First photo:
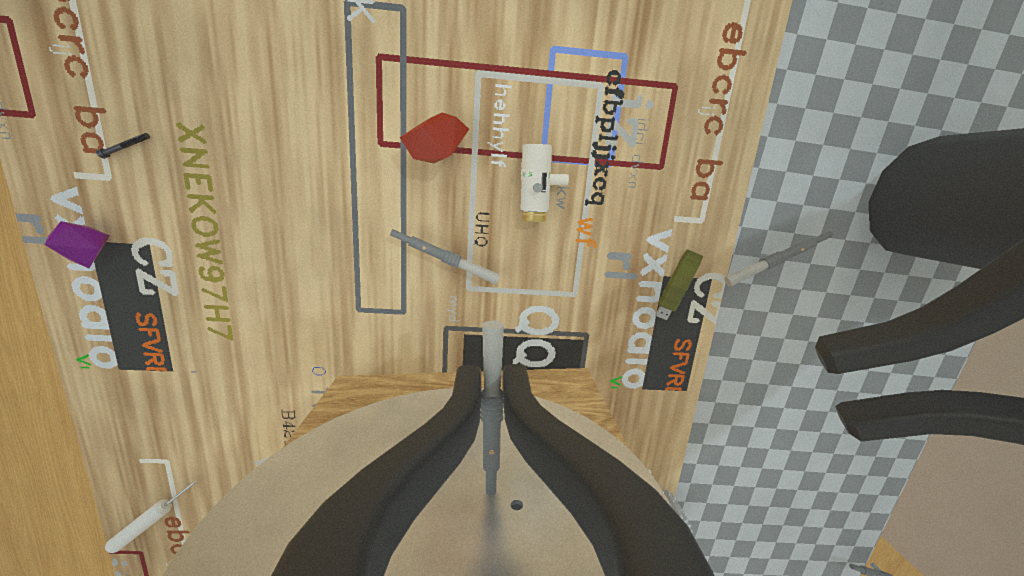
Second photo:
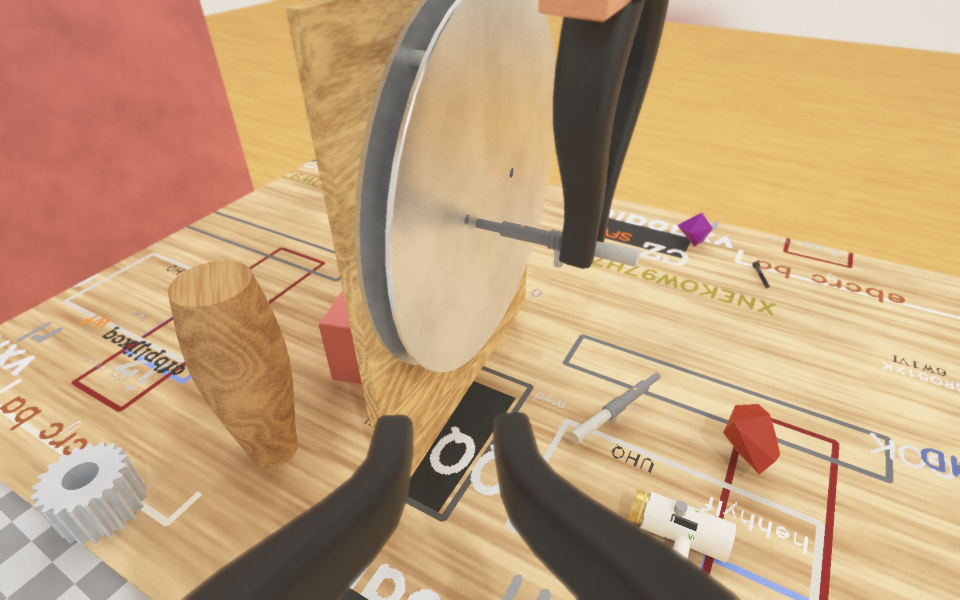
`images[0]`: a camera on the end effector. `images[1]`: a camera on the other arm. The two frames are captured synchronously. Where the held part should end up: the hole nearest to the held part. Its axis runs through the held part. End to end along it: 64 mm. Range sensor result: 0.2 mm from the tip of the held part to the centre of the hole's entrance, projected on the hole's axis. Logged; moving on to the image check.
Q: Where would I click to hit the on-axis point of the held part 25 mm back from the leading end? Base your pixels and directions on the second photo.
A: [536, 235]
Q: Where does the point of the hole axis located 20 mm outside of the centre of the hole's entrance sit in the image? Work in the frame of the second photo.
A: [516, 230]
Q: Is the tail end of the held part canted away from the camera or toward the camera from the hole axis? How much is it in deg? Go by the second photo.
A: 2° toward
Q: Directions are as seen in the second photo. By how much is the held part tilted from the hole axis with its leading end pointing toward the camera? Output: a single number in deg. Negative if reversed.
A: -2
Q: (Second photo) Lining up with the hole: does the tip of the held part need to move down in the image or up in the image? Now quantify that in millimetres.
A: 0.4 mm up
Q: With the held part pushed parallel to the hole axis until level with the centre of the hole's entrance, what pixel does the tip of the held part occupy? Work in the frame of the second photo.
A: [477, 222]
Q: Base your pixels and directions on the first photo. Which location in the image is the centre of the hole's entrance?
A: [516, 505]
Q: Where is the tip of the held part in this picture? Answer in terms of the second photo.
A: [477, 223]
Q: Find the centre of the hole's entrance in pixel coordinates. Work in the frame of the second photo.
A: [467, 219]
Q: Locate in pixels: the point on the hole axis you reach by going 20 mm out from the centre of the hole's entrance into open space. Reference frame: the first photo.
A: [516, 455]
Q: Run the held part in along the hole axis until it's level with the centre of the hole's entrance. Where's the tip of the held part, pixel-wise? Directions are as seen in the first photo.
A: [491, 492]
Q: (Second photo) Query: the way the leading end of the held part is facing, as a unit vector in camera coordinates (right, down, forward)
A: [-0.90, -0.25, 0.37]
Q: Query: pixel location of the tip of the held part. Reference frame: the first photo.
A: [491, 491]
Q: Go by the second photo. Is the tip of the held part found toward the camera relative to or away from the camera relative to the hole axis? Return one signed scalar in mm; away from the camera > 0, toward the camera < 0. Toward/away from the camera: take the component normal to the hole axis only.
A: 10.6
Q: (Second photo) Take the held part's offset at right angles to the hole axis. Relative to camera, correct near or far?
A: Near
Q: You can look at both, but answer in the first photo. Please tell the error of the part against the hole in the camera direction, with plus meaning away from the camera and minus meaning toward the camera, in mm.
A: +5.8 mm
